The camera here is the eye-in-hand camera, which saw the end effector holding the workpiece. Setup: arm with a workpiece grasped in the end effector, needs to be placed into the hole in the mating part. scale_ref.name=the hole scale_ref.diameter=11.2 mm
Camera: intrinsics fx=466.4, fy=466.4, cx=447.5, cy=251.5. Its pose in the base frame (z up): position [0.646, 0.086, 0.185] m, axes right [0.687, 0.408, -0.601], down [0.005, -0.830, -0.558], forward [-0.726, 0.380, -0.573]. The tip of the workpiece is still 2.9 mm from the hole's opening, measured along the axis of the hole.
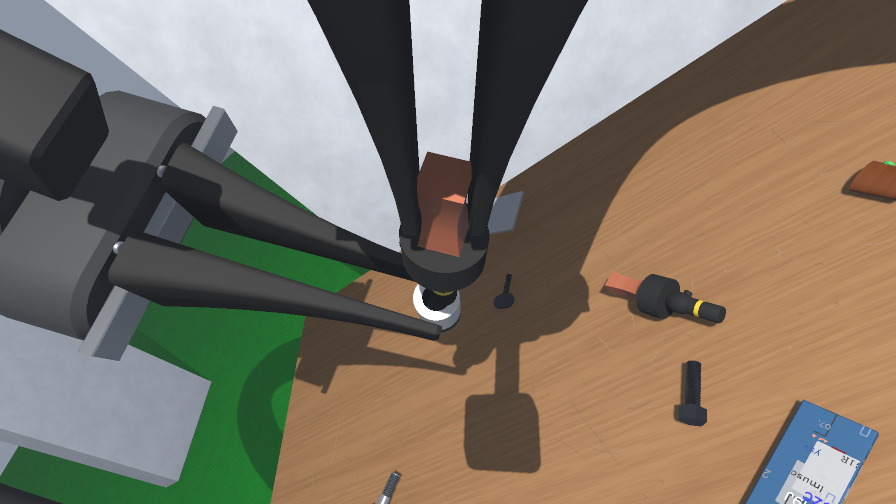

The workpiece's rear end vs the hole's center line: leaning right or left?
right
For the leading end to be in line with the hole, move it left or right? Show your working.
Leading end at (443, 294), hole at (436, 297)
Gap along the axis ≈ 2.9 mm
Pushed straight in, it lands at (443, 296)
Its miss has a component of 7.7 px right
Scale that way ≈ 2.56 px/mm
Offset = 7.7 / 2.56 = 3.0 mm
Final answer: left
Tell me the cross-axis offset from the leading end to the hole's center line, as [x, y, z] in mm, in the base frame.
[-2.0, -1.5, 1.6]
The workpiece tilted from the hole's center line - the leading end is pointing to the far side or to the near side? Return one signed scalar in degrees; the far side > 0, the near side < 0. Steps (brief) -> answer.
If it were straight, the workpiece would be seen about 16° from end-on
It's seen about 22° from end-on
Its rear end leans 22 - 16 = 6° to the far side, so its leading end points to the near side
Final answer: -6
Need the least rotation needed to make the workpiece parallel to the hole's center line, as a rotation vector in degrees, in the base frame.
[5, -1, -5]
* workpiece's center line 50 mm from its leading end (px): (444, 228)
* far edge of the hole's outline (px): (433, 283)
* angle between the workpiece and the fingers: 0 degrees
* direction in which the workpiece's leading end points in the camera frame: [-0.01, 0.46, 0.89]
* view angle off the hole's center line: 16 degrees
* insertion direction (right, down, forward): [0.05, 0.36, 0.93]
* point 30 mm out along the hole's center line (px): (429, 272)
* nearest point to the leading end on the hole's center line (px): (435, 295)
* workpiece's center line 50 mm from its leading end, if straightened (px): (433, 245)
